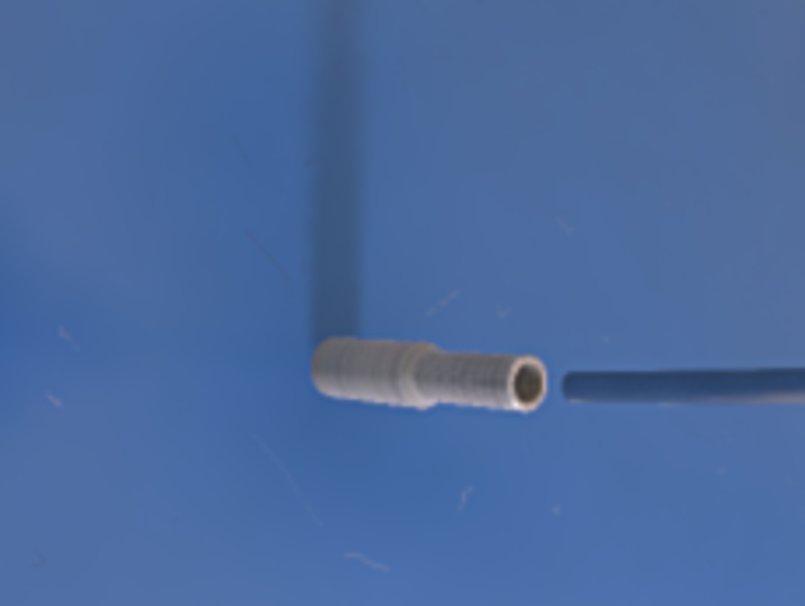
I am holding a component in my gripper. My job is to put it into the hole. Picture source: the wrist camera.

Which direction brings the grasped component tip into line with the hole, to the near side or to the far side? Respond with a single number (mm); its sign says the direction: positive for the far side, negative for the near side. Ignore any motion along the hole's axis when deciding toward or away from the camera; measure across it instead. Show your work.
Tip at x=572, y=386, hole at x=528, y=383
Gap along the axis ≈ 14.8 mm
Pushed straight in, it lands at x=521, y=382
Its miss has a component of 7.3 px to the near side
Scale that way ≈ 3.31 px/mm
Offset = 7.3 / 3.31 = 2.2 mm
Answer: 2.2

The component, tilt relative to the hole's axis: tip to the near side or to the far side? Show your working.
Tip at x=572, y=386
50 mm back along its center line: x=779, y=386
If it were straight, that would be at x=785, y=400
The difference has a component of 5.8 px to the near side
At about 2.95 px/mm, that's 5.8 / 2.95 = 2.0 mm
Its back end leans asin(2.0 / 50) = 2° that way, so its tip points to the far side
Answer: Far side

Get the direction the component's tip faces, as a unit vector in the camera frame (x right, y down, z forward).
[-0.64, 0.09, 0.76]

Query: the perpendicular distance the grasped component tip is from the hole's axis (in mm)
2.2 mm
